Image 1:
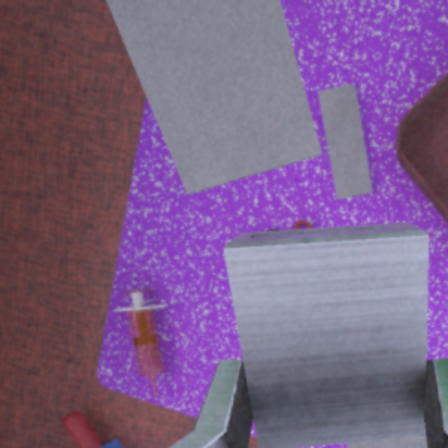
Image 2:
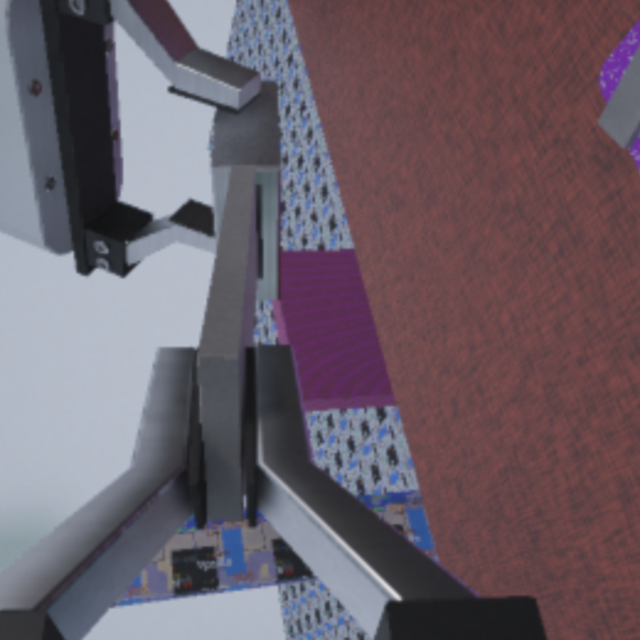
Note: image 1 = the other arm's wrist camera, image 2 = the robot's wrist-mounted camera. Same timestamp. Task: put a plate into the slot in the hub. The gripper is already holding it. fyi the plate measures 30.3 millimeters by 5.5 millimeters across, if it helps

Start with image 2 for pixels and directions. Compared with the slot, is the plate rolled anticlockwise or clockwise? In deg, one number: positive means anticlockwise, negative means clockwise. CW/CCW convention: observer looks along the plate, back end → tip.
0.0
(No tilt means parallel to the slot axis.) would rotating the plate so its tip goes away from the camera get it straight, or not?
no
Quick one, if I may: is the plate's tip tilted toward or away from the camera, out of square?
Away
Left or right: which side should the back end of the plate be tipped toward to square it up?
Right
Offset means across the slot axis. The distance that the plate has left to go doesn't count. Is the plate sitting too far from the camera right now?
No
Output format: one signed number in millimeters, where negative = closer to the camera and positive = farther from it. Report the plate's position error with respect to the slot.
-12.2
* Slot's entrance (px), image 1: [317, 231]
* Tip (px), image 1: [256, 174]
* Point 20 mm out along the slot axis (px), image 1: [308, 136]
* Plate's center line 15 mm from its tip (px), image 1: [229, 97]
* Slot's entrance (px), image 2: [251, 234]
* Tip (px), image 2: [245, 224]
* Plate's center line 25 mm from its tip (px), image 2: [240, 268]
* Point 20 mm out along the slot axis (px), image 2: [250, 280]
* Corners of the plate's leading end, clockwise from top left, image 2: [232, 164], [255, 164], [257, 279], [235, 279]
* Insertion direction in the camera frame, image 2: [-0.02, -0.67, 0.74]
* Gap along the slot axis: 13.1 mm
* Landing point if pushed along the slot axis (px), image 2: [245, 195]
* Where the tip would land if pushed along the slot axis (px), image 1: [264, 235]
